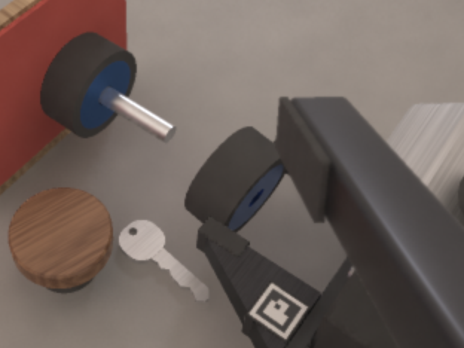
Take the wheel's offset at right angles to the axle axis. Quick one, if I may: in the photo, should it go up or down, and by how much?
Up, 1 mm
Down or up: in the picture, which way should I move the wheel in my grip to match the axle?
up
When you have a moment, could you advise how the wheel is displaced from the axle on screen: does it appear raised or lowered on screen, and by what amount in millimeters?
Lowered, 1 mm
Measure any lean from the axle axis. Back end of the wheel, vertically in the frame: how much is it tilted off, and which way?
7°, down
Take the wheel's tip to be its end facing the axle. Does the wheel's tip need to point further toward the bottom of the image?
Yes
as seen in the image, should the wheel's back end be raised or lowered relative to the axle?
it should be raised.
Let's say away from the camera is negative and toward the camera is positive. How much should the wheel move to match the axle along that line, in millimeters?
+3 mm
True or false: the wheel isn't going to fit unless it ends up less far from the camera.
True
